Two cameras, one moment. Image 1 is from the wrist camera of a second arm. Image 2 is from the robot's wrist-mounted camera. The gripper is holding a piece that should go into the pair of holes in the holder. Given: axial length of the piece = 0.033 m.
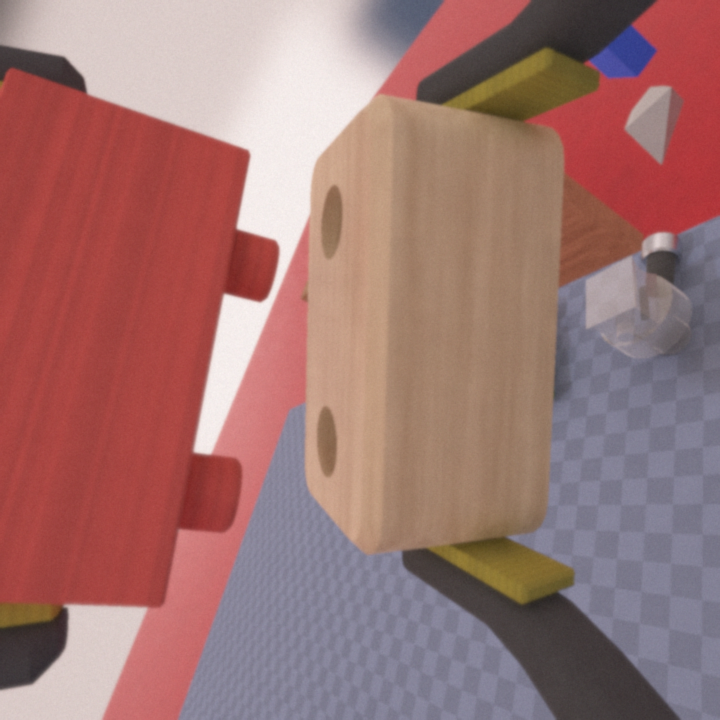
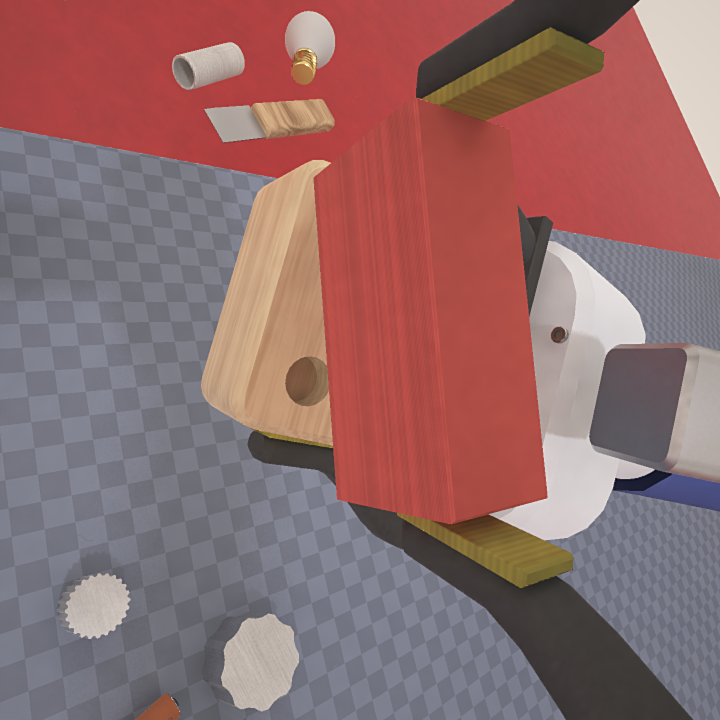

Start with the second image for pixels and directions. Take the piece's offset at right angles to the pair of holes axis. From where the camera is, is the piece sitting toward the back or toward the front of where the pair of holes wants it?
front
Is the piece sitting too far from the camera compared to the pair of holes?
No
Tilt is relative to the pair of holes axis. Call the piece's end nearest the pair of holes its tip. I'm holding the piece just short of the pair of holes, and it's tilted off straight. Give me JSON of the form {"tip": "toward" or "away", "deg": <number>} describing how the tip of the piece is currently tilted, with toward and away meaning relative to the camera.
{"tip": "toward", "deg": 3}
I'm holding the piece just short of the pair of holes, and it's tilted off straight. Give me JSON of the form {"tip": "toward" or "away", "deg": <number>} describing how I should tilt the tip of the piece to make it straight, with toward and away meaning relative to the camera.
{"tip": "away", "deg": 3}
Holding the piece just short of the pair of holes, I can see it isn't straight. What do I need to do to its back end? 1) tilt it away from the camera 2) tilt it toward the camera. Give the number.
2
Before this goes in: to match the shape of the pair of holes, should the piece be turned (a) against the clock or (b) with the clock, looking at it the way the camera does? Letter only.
b
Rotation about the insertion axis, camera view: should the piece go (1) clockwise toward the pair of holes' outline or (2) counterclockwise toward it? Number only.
1
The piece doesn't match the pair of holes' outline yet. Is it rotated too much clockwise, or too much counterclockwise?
It's rotated too much counterclockwise.
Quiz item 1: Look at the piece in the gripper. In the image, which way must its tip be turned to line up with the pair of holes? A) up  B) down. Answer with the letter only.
A
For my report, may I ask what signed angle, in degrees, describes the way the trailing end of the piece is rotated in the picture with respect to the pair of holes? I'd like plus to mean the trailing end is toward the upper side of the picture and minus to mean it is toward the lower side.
+11°
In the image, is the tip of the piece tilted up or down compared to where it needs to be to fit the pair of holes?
down
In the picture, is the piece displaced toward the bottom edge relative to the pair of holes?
Yes
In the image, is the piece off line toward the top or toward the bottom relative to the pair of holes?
Toward the bottom
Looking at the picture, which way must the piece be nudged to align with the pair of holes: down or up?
Up
